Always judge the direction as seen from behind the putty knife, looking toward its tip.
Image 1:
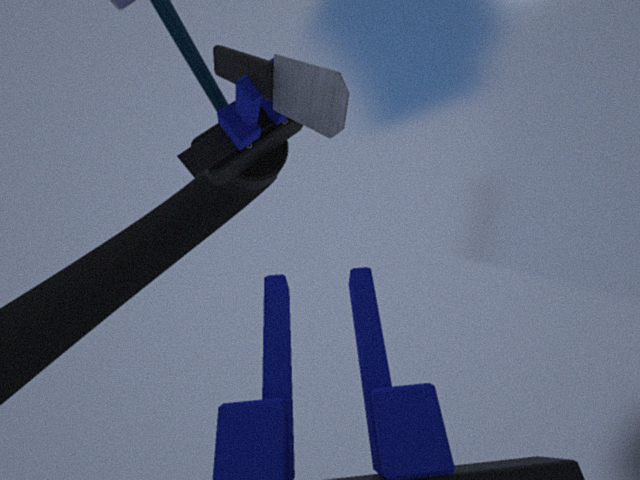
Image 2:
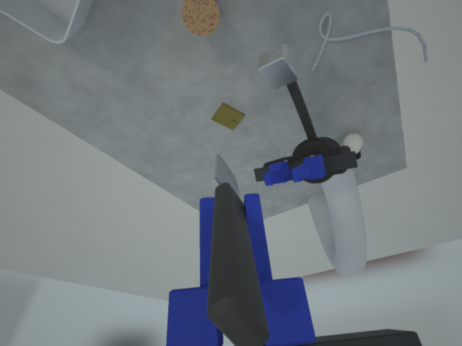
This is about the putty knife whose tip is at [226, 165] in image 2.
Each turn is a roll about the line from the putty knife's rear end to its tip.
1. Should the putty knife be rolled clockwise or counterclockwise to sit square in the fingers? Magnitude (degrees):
Clockwise, 29°
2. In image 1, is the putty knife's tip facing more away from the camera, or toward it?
Toward
